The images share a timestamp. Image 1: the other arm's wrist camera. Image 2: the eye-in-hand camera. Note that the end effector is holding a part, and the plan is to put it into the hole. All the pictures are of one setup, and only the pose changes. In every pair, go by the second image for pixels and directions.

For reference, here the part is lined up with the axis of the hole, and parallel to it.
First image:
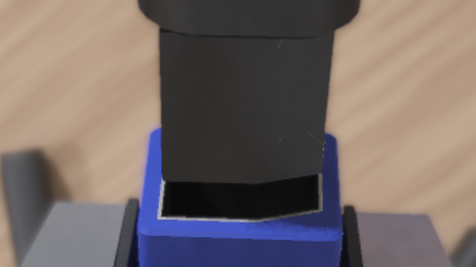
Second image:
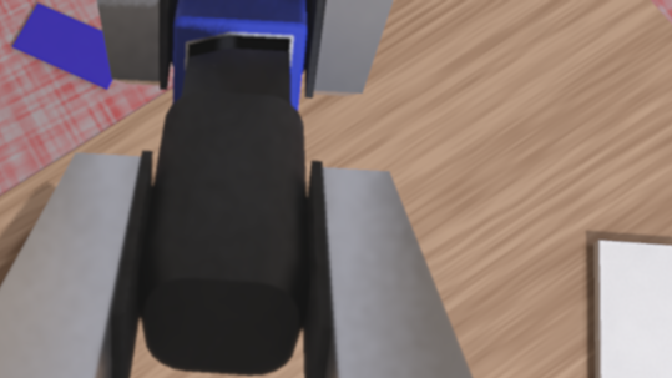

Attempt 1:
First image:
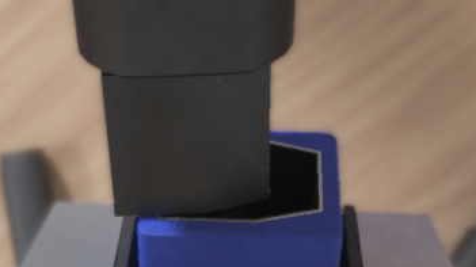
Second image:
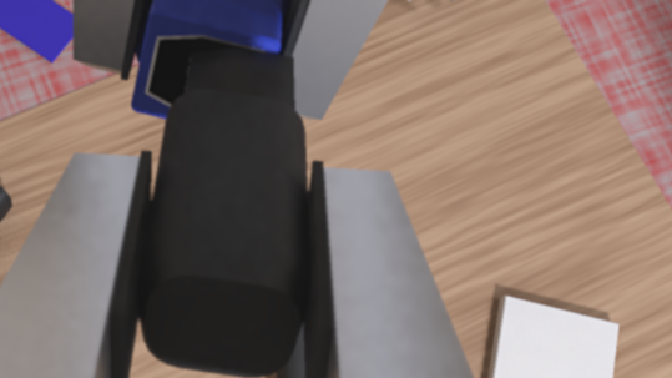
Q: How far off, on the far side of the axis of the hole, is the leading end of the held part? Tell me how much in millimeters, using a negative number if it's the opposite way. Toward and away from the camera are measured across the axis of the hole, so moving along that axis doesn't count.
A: +0.3
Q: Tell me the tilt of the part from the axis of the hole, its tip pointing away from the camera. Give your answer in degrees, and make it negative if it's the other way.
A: 0
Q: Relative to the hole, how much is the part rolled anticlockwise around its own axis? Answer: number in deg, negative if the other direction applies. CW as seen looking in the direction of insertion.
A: +5
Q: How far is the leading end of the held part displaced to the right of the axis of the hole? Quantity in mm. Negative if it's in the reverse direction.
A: +5.1
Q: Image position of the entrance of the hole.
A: (203,78)
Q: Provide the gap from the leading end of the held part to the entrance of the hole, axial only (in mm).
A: 0.4

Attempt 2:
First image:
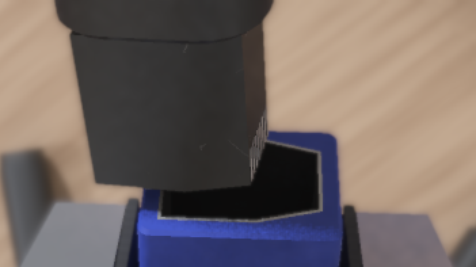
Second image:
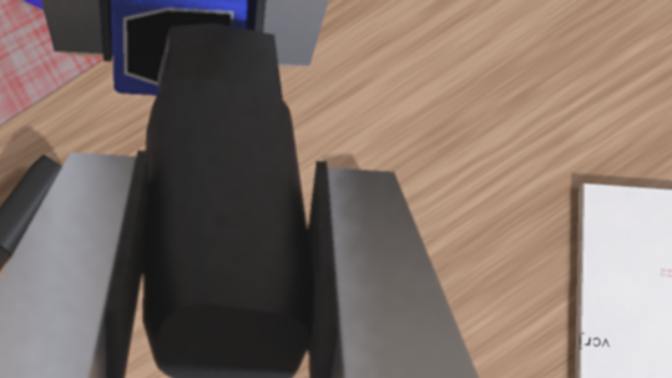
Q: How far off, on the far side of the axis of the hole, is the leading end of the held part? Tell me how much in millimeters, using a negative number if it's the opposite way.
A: -0.6
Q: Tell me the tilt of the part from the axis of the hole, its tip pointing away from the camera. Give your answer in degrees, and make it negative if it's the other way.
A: -3
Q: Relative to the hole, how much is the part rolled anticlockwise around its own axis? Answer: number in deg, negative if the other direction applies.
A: -11
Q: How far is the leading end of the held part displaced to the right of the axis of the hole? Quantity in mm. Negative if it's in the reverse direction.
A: +5.5
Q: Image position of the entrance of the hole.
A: (177,49)
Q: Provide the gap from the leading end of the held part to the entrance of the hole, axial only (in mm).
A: 2.8

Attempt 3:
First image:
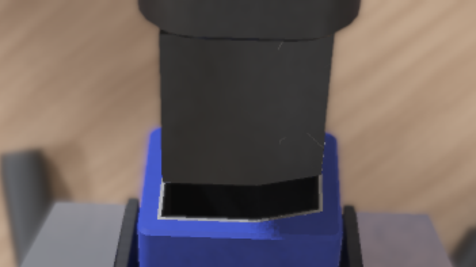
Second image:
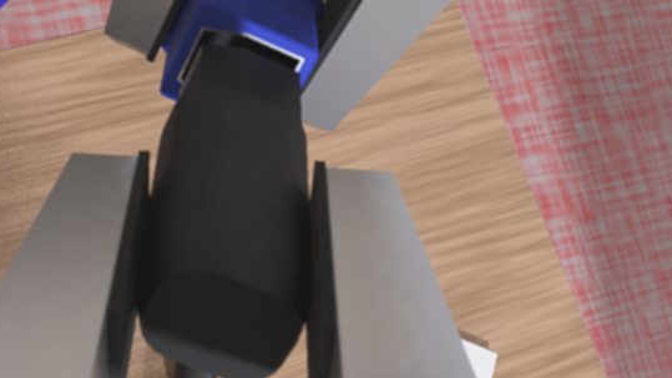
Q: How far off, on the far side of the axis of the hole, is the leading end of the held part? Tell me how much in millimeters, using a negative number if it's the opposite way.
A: 0.0
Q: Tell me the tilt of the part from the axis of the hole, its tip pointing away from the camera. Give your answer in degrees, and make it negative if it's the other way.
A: 0
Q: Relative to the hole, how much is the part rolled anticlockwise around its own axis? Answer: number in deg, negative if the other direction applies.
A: 0
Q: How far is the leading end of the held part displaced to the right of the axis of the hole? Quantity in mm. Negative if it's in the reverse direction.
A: 0.0
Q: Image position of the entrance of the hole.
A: (237,74)
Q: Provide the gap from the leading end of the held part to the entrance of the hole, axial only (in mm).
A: 4.0
